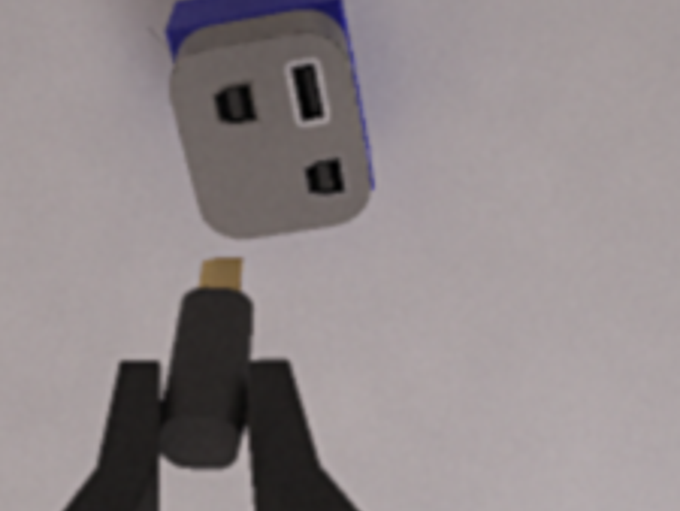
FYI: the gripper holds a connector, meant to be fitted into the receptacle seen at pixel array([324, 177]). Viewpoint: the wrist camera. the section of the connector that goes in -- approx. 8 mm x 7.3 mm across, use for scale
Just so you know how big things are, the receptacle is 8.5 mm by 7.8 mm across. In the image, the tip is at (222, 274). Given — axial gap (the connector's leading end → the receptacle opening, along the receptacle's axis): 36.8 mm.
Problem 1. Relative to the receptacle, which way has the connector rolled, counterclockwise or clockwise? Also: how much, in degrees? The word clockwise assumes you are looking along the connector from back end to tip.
13.3° clockwise

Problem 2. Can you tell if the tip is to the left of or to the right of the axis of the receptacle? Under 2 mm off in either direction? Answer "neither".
Left

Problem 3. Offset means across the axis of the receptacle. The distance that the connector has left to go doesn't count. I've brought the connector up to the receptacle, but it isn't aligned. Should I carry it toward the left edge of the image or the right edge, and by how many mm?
The right edge, 19.1 mm

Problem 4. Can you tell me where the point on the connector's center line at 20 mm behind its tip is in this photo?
(213, 342)

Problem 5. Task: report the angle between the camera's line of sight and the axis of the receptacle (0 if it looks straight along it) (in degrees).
28.5

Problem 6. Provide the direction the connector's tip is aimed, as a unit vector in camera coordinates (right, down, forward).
[0.11, -0.41, 0.90]

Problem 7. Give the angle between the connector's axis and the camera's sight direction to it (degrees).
34.6

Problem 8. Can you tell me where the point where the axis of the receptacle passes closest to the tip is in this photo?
(328, 275)
